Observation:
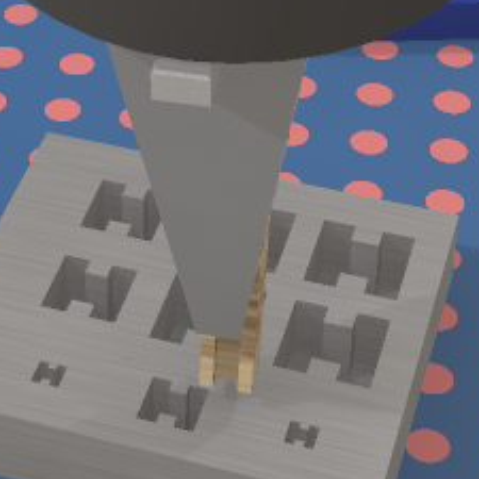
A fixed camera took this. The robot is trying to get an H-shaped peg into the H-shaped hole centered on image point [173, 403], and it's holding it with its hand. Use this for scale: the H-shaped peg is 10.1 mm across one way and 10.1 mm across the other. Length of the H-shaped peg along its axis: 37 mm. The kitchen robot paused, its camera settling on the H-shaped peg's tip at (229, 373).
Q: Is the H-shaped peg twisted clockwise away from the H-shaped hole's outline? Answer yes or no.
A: No

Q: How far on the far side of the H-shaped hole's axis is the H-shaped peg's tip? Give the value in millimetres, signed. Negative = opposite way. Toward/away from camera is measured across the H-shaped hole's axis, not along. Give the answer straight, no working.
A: +5.0

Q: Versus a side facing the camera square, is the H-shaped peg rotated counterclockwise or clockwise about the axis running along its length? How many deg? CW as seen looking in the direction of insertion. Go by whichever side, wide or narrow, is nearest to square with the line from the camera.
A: 8° clockwise

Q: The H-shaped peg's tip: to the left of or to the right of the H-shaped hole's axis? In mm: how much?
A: 10.8 mm right

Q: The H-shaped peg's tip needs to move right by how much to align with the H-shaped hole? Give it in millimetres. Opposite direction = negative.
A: -10.8

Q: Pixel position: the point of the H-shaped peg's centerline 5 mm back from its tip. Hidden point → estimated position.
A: (230, 354)

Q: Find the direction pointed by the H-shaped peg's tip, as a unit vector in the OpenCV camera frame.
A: [0.02, 0.85, 0.53]

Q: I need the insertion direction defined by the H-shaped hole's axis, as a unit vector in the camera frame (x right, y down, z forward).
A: [0.05, 0.82, 0.57]

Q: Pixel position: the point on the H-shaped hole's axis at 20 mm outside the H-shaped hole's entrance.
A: (173, 329)

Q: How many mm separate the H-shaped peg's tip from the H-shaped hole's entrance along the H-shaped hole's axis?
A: 3.8 mm

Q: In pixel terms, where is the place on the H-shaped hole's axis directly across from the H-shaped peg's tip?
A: (173, 390)

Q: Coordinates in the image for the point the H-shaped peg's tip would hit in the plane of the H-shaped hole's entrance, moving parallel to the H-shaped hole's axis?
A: (229, 386)
